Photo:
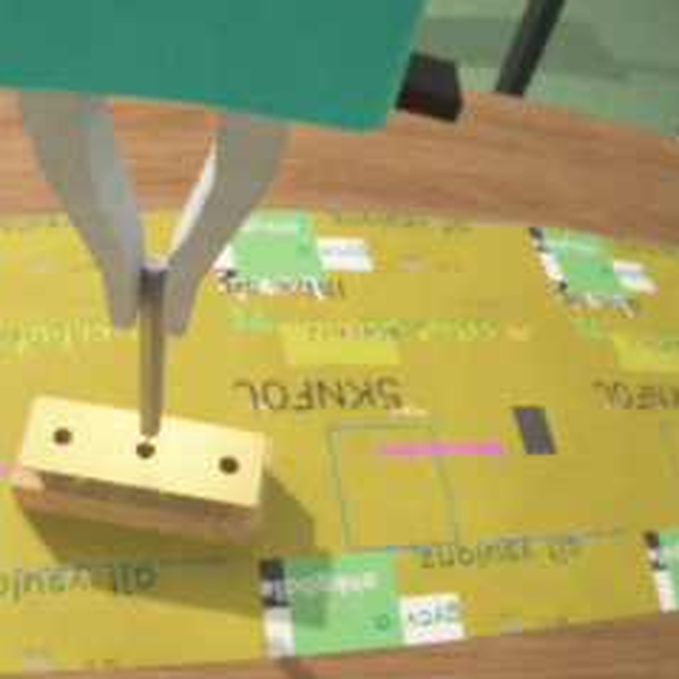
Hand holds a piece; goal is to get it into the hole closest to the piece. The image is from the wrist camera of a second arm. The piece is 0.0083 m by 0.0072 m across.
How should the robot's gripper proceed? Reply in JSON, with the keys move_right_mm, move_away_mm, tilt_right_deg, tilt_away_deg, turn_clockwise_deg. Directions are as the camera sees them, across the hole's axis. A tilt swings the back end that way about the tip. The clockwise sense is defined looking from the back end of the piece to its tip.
{"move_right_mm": -1.4, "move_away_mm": 2.9, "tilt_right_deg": 1, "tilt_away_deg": -5, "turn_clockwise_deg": 0}

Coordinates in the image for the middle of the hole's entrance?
[145, 450]

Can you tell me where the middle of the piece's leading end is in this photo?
[150, 430]

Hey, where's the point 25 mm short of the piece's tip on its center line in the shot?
[151, 385]

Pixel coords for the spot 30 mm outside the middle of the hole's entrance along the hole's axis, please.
[146, 407]

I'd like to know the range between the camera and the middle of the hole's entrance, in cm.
27.0 cm

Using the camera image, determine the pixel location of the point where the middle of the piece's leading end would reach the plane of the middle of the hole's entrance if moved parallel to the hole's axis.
[148, 457]
